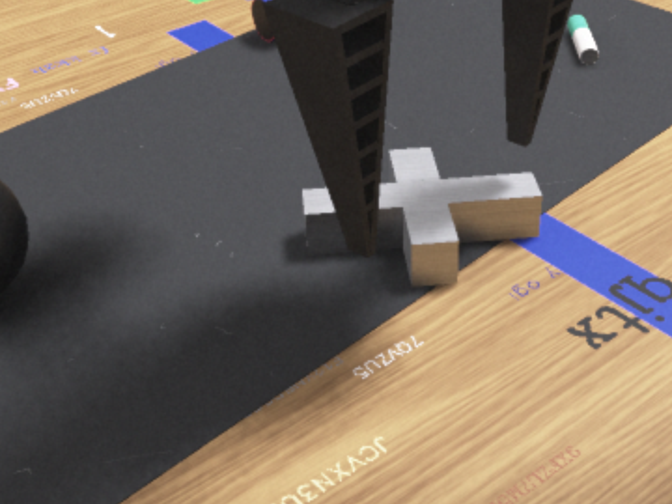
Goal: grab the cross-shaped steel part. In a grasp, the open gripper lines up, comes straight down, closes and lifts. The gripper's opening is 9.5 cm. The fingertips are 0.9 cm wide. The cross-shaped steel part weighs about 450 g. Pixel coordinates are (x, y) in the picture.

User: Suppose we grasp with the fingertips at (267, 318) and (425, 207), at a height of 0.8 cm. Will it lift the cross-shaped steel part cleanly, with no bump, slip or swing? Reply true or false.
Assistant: false
